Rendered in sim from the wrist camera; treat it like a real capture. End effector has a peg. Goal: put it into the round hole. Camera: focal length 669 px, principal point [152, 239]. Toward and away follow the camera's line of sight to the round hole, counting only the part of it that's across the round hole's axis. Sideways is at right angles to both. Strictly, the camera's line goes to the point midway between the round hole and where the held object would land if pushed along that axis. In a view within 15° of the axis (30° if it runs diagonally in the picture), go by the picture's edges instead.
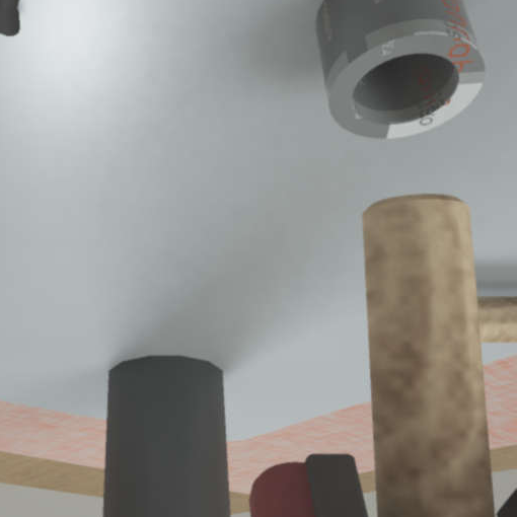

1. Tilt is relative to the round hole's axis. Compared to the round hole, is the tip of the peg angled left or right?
Right.

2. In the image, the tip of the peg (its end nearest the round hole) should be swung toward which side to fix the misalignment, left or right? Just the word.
left

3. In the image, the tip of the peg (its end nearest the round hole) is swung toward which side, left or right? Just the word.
right

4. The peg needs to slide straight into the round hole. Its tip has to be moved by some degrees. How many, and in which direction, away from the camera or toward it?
17 degrees, away from the camera.

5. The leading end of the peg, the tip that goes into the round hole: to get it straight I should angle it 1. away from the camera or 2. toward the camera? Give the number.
1

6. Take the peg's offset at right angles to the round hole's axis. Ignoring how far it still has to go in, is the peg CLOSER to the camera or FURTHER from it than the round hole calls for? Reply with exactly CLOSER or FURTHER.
CLOSER

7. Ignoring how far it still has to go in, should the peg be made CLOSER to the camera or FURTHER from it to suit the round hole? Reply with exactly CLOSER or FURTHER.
FURTHER

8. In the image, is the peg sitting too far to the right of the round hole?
No

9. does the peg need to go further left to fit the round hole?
no

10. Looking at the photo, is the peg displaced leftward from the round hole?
Yes
